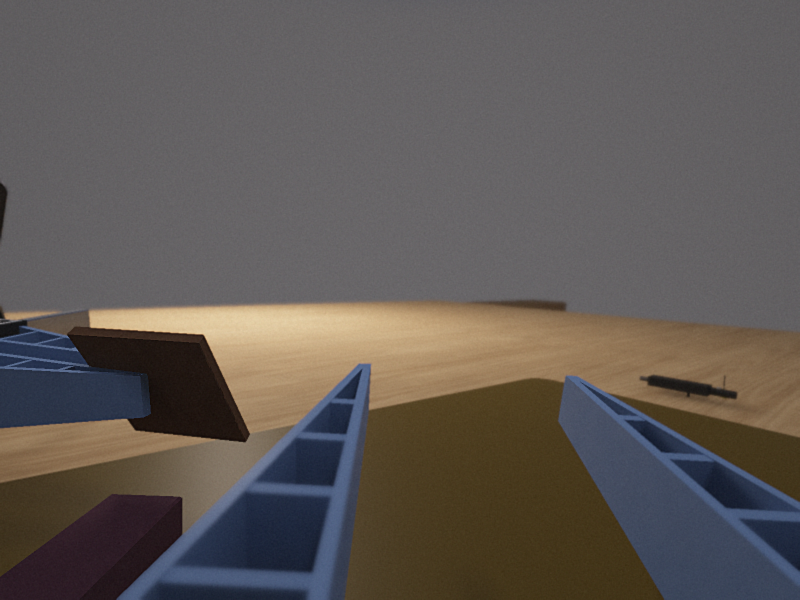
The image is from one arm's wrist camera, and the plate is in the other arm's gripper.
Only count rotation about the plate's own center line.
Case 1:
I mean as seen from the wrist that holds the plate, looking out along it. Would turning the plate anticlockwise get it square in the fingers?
yes
